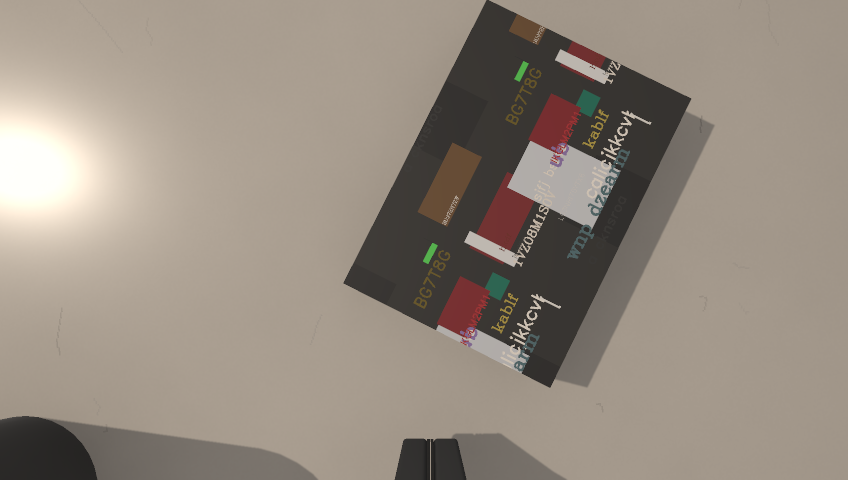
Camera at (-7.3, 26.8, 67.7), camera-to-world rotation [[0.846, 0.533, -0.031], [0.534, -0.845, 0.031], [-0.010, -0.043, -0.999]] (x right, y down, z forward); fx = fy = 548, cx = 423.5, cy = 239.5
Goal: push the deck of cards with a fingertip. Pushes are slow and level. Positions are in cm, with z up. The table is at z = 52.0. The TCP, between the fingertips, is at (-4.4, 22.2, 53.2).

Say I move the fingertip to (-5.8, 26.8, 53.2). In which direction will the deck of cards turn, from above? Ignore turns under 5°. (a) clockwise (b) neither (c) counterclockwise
b
